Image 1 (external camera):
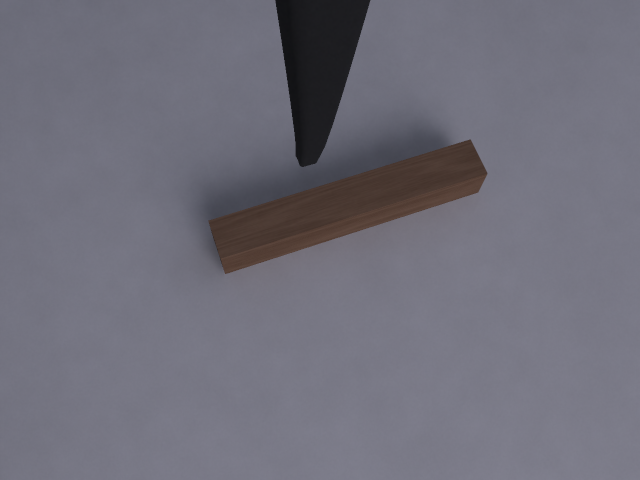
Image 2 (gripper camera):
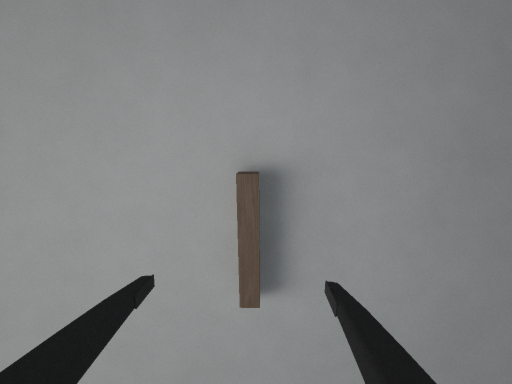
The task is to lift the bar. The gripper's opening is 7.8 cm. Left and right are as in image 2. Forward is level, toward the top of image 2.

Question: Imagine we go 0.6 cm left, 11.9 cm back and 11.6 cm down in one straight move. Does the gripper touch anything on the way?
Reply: No
